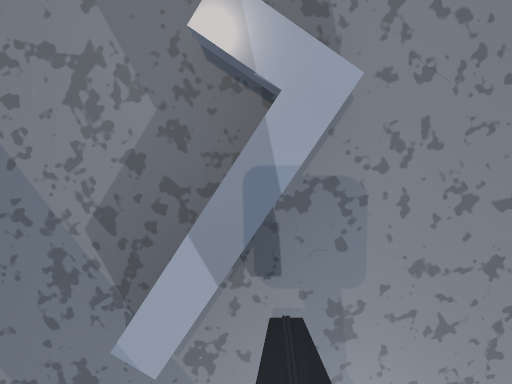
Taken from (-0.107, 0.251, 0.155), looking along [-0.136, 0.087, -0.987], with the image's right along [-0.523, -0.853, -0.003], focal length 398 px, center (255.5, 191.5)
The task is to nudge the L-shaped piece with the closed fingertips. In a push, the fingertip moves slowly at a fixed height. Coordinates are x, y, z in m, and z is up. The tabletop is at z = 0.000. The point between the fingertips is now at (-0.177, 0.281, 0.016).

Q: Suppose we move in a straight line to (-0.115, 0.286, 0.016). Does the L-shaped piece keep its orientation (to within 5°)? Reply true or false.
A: false
